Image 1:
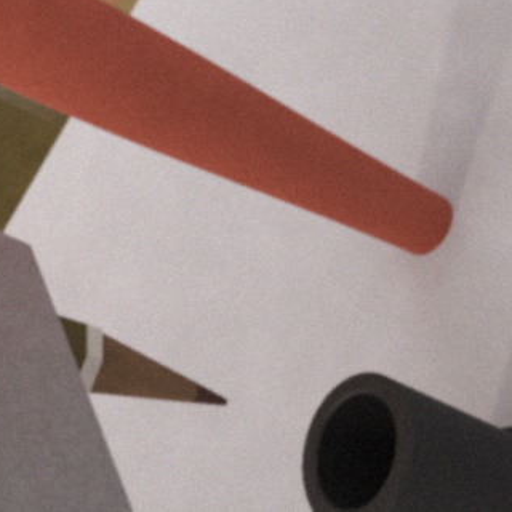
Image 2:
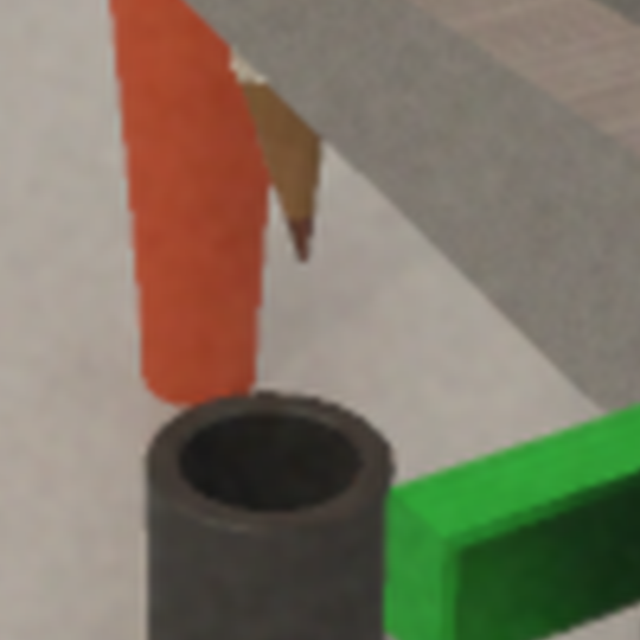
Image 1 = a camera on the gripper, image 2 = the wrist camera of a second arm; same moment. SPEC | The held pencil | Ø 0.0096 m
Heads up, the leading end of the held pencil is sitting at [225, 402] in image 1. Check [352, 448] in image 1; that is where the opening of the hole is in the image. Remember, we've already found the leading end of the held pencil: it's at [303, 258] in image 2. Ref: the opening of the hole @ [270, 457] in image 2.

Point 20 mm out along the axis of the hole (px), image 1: [232, 395]
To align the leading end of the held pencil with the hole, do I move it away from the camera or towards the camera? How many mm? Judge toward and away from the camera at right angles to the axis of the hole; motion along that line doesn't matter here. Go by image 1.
3.9 mm away
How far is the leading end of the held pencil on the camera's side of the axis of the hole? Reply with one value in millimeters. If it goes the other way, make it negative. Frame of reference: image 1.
3.9
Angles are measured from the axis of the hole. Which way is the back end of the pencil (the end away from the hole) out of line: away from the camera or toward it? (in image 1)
Away from the camera
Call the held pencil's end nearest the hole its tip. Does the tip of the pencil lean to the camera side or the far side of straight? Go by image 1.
It leans to the camera side, by 3°.
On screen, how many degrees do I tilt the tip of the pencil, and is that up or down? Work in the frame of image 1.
6°, down
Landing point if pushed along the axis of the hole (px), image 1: [366, 464]
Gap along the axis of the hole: 22.9 mm
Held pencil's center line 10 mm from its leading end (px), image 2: [294, 160]
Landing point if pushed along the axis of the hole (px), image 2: [298, 477]
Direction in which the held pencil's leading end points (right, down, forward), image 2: [0.05, 0.77, 0.63]
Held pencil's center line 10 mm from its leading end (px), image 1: [157, 381]
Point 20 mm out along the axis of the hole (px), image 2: [273, 268]
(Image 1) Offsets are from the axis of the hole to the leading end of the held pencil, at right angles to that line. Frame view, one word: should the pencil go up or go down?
up
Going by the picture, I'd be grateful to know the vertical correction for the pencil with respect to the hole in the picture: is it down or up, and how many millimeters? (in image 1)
Up, 1.2 mm
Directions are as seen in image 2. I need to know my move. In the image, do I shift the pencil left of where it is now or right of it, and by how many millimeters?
Left of it, 2.6 mm
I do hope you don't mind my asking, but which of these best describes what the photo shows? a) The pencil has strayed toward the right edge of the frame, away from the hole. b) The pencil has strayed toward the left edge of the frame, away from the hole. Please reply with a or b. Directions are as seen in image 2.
a
